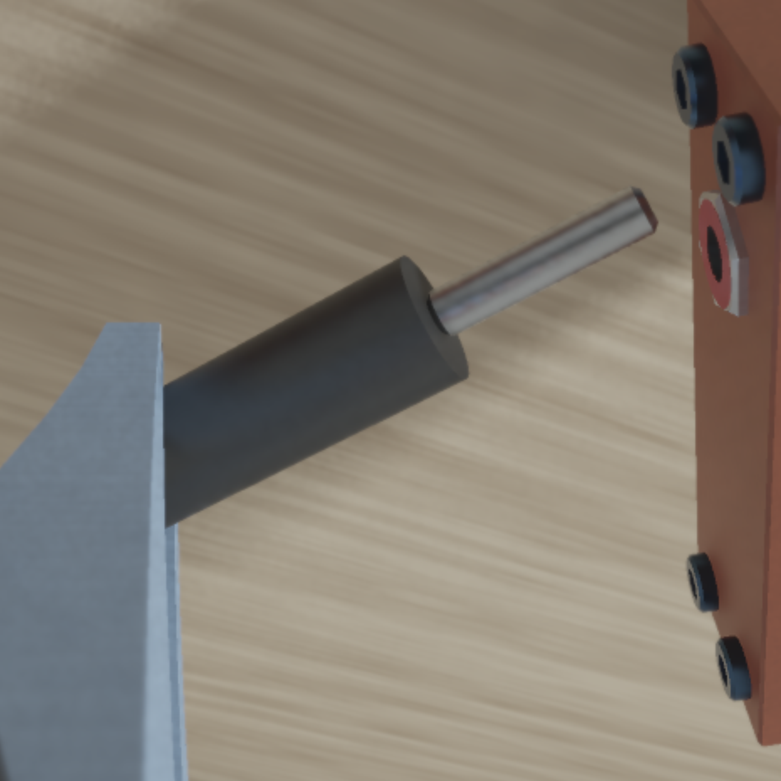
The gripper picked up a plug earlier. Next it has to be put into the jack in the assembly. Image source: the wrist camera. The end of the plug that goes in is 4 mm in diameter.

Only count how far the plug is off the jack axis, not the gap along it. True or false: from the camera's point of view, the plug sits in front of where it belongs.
True
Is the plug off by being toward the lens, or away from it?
Toward the lens, 4 mm.
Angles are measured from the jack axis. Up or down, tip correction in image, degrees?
Down 17°
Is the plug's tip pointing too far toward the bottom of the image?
No
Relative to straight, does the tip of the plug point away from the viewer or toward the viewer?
toward
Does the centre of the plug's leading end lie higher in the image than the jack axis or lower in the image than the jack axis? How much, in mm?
4 mm higher
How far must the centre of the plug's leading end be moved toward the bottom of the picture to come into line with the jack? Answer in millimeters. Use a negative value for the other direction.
4
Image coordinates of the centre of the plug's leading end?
[649, 205]
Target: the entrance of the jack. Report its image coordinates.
[714, 253]
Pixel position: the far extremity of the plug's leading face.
[649, 205]
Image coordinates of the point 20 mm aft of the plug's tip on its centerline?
[413, 328]
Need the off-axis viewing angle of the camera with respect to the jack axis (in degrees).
78
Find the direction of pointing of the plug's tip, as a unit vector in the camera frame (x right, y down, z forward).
[0.84, -0.44, -0.31]
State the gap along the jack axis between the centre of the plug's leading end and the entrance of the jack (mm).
5
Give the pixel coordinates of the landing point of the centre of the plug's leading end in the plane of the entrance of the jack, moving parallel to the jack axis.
[717, 192]
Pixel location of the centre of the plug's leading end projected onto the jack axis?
[650, 266]
